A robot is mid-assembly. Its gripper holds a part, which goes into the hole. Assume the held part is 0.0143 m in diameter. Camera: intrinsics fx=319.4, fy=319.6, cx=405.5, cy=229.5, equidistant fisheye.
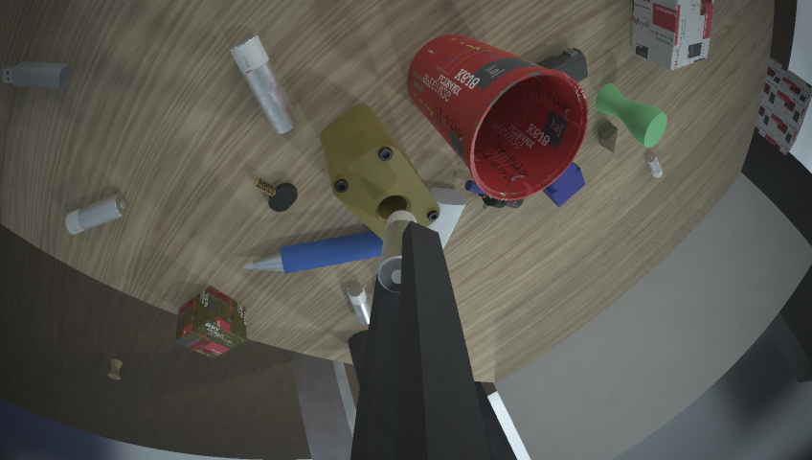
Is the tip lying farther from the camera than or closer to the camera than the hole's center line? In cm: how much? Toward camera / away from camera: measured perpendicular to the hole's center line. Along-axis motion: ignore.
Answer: farther, 0.30 cm
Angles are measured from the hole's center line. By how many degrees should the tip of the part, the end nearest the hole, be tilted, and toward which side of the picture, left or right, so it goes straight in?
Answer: 9.6° to the left
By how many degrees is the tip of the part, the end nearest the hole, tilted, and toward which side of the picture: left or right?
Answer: 9.6° to the right
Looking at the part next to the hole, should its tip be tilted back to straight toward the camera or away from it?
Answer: Its tip should be tilted back toward the camera.
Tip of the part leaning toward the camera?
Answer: No
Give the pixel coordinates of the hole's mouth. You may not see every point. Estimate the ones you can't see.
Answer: [393, 209]
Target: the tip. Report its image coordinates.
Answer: [401, 224]
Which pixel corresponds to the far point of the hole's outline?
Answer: [398, 219]
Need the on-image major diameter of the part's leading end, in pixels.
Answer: 30 px
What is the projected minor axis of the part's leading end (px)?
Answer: 28 px
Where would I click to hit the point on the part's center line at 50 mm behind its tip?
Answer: [398, 275]
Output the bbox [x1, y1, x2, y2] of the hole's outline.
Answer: [378, 197, 408, 221]
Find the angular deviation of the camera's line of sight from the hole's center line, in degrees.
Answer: 43.2 deg
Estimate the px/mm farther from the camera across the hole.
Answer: 1.5
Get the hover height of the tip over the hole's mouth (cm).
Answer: 0.84 cm
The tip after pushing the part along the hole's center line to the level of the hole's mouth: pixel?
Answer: [396, 213]
